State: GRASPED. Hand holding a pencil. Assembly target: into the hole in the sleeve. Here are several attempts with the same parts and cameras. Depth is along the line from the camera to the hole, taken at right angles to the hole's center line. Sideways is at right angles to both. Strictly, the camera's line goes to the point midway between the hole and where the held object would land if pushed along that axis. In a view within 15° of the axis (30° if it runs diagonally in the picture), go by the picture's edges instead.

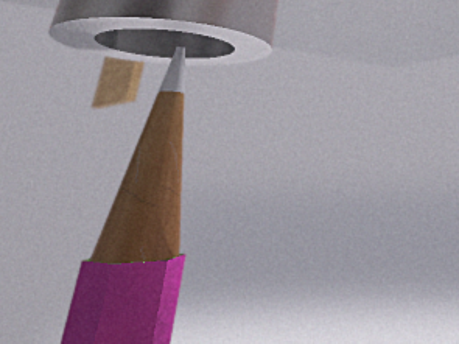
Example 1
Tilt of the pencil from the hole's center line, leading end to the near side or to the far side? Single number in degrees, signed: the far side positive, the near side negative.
0
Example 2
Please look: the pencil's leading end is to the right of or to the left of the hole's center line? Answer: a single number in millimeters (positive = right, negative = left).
1.6
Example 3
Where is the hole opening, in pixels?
(167, 45)

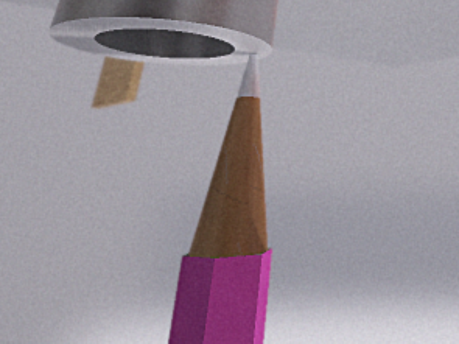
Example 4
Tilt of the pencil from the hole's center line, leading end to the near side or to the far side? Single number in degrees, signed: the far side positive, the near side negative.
0
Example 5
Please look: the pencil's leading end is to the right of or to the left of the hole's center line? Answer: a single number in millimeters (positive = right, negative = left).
10.7
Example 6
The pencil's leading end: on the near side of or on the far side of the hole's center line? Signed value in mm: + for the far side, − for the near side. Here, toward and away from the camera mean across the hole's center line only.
1.4
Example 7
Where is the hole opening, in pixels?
(167, 45)

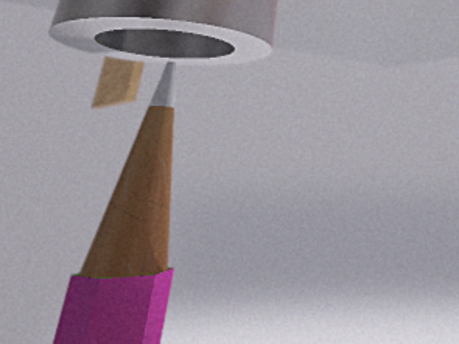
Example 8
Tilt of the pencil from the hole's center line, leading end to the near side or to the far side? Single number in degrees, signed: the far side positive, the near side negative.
0
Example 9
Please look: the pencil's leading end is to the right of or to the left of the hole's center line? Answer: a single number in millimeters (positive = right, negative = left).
0.9
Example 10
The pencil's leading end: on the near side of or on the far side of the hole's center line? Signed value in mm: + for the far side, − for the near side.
2.3
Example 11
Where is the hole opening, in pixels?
(167, 45)

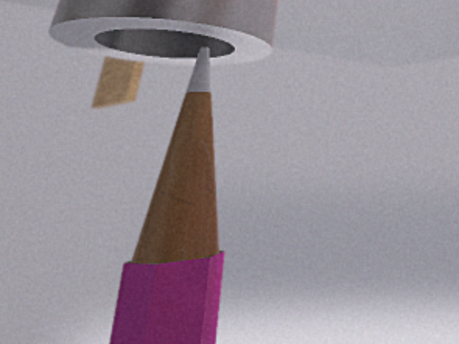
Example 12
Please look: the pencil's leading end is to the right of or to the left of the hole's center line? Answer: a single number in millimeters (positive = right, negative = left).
4.4
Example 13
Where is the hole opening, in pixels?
(167, 45)

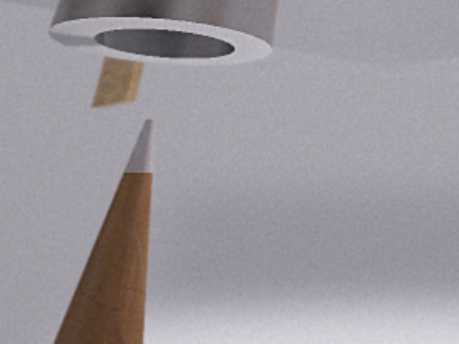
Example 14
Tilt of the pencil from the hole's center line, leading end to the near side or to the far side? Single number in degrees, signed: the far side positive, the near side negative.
0
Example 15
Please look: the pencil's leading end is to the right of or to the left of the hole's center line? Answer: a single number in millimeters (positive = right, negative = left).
0.0
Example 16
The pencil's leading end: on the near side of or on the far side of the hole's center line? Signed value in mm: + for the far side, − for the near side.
0.0
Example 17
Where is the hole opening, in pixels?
(167, 45)

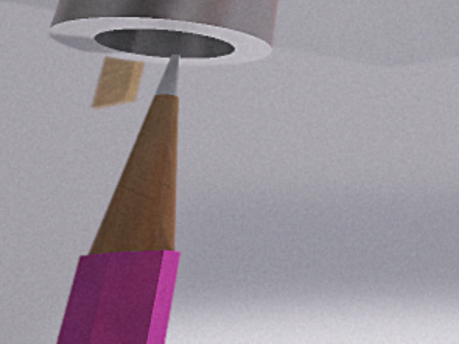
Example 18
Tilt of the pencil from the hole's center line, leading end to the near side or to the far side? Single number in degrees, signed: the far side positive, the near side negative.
8
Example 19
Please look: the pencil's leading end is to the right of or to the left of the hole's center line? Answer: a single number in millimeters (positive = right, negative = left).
1.2
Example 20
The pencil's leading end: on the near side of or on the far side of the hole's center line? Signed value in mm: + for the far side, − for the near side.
5.0
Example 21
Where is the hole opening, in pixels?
(167, 45)
